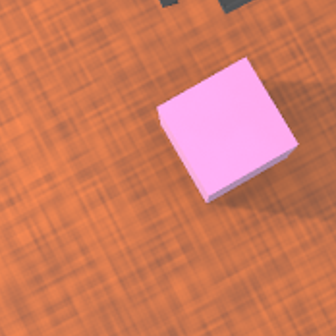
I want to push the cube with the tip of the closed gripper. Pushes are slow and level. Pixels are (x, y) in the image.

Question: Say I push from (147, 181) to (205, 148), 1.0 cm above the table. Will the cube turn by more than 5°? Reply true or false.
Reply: false

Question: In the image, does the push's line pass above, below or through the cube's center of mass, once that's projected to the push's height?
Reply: Through it

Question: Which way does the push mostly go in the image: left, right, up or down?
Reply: right
